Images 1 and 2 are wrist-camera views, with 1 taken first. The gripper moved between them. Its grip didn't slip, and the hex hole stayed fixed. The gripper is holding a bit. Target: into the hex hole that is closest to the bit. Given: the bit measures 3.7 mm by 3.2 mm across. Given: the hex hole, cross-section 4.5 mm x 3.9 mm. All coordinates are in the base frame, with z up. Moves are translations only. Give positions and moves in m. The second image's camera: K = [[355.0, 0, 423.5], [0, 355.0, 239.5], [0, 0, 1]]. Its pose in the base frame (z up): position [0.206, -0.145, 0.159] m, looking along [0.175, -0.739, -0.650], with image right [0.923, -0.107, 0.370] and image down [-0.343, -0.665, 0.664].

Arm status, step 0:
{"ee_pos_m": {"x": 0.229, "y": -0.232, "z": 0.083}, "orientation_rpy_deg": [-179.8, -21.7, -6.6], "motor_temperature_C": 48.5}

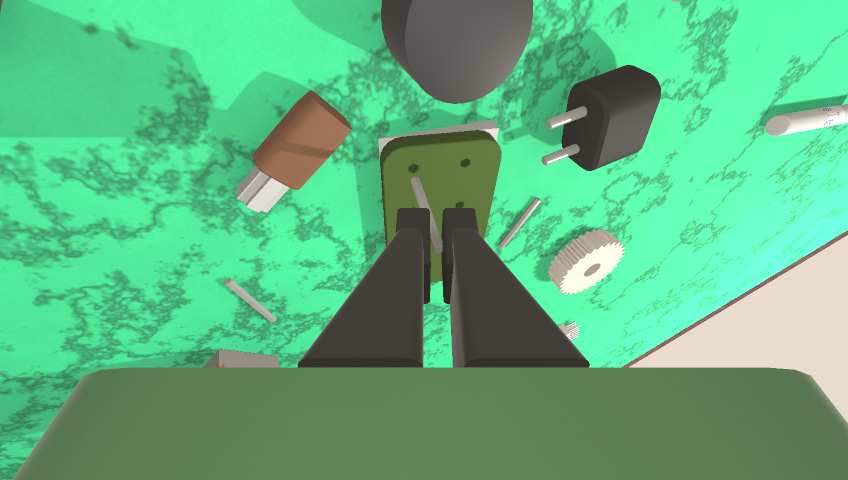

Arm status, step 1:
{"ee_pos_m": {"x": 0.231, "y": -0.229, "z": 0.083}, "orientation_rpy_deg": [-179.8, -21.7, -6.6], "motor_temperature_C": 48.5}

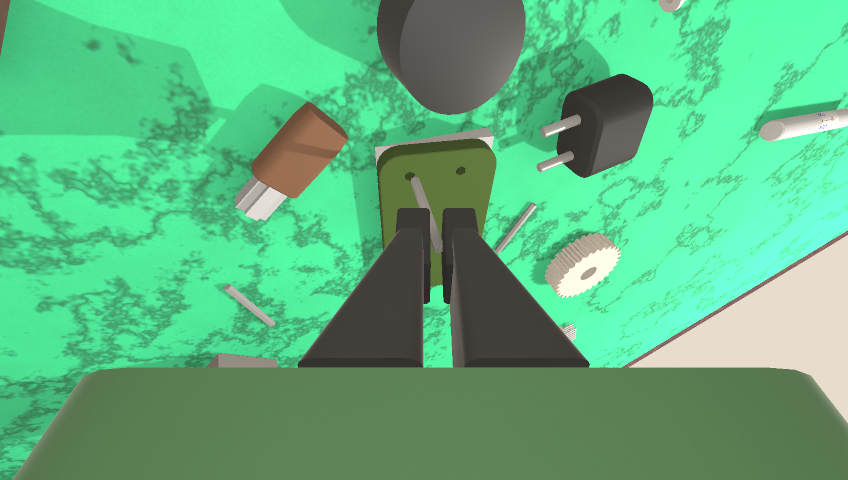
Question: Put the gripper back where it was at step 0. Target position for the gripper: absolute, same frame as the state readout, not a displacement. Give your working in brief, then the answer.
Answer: Now at {"x": 0.231, "y": -0.229, "z": 0.083}
Move by {"x": -0.002, "y": -0.003, "z": 0.000}
x: 0.231 - 0.002 = 0.229
y: -0.229 - 0.003 = -0.232
z: 0.083 + 0.000 = 0.083
Final answer: {"x": 0.229, "y": -0.232, "z": 0.083}
